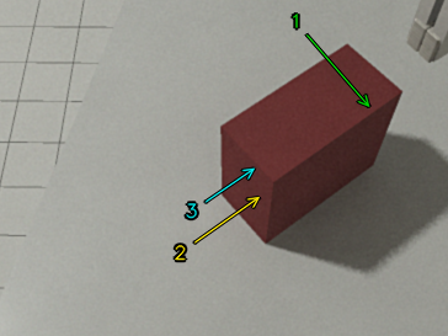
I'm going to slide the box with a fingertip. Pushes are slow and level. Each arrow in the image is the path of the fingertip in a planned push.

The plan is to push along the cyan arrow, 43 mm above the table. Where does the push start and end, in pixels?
From (205, 201) to (253, 169)

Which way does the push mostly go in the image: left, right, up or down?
right

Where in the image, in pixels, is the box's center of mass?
(304, 147)

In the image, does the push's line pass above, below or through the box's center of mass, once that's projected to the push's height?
Through it

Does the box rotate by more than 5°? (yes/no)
no
